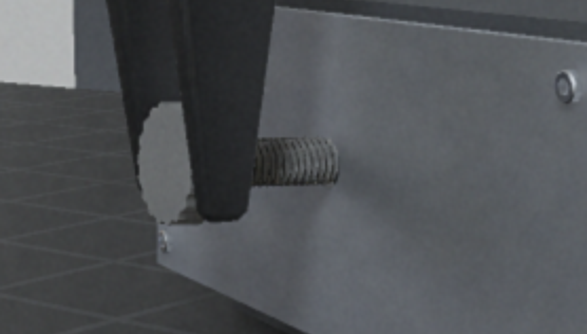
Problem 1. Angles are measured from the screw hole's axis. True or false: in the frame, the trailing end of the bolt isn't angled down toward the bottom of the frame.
True

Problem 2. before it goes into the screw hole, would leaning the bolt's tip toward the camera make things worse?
no
